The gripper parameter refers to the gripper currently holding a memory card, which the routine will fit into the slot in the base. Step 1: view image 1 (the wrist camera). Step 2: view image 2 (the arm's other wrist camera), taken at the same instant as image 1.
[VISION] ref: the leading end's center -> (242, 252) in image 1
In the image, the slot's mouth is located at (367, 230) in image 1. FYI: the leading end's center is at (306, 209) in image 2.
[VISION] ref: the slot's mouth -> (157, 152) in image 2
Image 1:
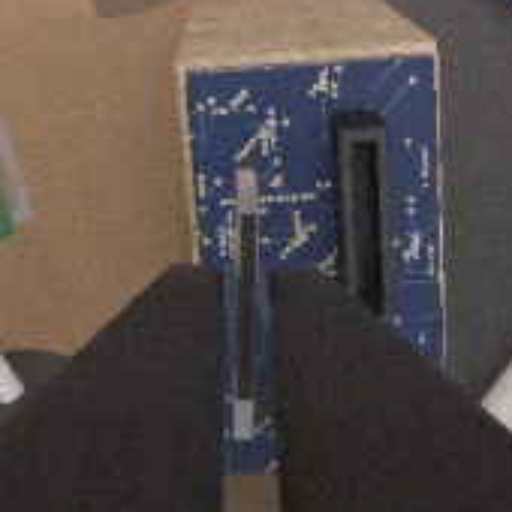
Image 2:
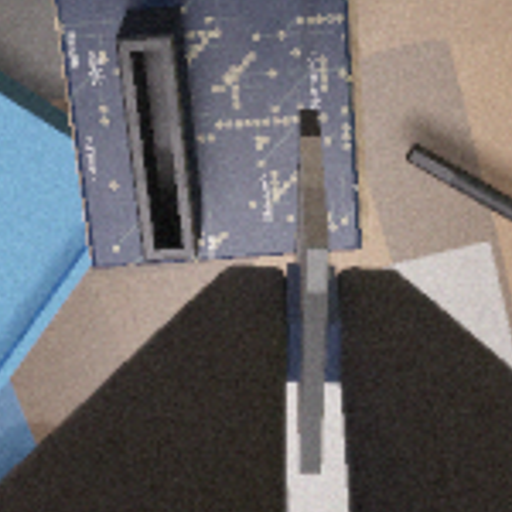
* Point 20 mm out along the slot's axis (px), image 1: (386, 275)
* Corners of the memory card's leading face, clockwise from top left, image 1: (236, 158), (253, 159), (248, 342), (232, 342)
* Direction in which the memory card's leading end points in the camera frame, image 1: [-0.01, -0.21, 0.98]
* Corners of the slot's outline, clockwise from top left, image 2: (129, 51), (161, 49), (183, 248), (154, 250)
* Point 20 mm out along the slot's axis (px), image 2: (142, 218)
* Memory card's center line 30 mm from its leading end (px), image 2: (313, 354)
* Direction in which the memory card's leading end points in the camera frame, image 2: [-0.02, -0.43, 0.90]
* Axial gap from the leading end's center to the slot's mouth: 1.5 cm
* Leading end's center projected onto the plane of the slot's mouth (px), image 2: (303, 162)
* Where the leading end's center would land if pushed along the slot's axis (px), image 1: (241, 220)

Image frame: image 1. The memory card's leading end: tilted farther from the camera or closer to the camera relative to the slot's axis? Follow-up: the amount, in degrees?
Farther, 3°

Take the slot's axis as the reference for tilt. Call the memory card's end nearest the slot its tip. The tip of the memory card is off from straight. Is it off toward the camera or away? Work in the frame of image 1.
away

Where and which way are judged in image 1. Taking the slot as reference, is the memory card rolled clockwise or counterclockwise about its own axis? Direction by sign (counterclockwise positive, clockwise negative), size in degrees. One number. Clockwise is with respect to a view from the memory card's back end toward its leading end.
-5

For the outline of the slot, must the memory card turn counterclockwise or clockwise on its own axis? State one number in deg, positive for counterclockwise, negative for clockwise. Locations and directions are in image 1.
+5

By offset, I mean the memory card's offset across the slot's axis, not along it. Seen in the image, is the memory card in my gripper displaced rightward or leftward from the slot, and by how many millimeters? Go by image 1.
Leftward, 17 mm

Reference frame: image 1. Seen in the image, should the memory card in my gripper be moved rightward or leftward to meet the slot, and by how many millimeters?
Rightward, 17 mm

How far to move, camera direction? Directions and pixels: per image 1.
5 mm away from the camera.

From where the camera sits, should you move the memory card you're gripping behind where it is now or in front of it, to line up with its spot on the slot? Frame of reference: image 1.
Behind
